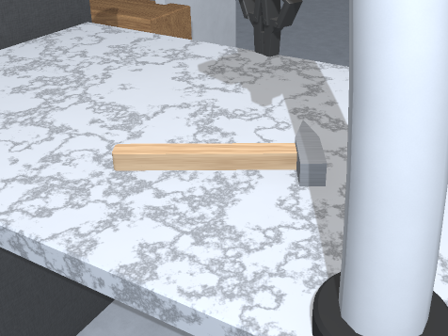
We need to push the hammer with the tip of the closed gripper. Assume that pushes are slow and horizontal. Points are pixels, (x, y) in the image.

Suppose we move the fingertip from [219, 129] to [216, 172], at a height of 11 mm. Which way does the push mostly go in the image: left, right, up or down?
down

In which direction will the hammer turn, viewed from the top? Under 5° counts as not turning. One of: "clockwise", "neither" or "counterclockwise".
counterclockwise
